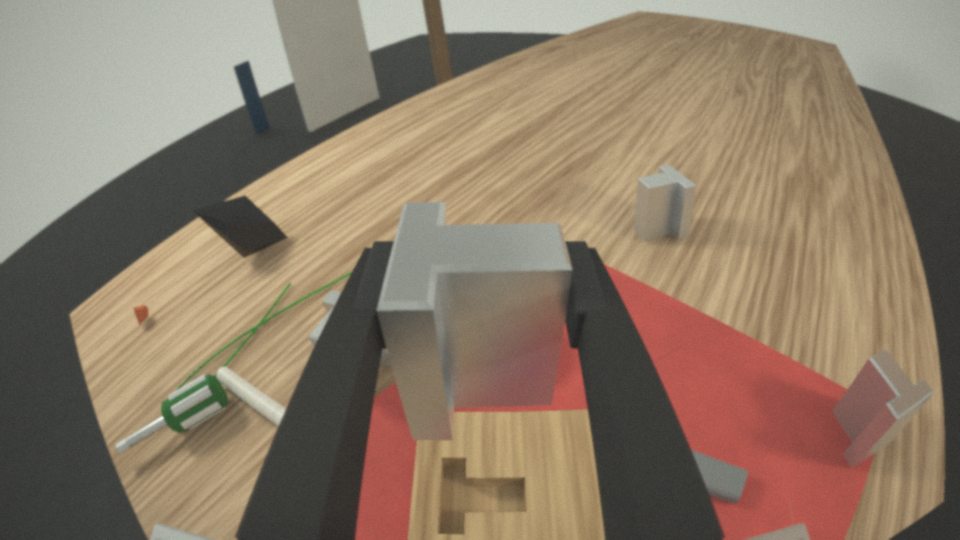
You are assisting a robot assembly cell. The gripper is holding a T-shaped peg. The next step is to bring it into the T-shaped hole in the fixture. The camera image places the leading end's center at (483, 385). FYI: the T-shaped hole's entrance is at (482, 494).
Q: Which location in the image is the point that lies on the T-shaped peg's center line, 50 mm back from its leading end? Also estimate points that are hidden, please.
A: (478, 248)

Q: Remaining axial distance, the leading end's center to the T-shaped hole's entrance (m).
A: 0.088 m

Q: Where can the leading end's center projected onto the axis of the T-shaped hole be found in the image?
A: (481, 382)

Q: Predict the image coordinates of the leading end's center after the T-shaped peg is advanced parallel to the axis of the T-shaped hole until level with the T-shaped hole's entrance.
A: (484, 497)

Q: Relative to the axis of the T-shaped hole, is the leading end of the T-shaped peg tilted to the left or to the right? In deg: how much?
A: Right, 1.1 degrees

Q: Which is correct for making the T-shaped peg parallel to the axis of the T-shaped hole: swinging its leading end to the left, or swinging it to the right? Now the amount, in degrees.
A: Left, 1.1 degrees

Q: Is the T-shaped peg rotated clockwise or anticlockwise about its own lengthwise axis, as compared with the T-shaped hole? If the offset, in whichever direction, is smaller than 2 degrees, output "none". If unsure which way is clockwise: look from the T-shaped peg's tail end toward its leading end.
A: none
